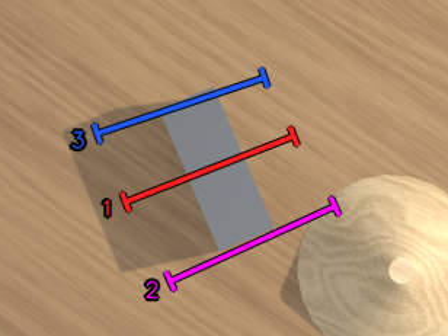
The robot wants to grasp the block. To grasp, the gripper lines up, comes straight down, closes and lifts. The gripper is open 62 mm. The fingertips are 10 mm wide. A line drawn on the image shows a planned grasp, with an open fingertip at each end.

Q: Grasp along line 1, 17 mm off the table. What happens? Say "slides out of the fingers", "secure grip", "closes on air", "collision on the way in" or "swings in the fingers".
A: secure grip
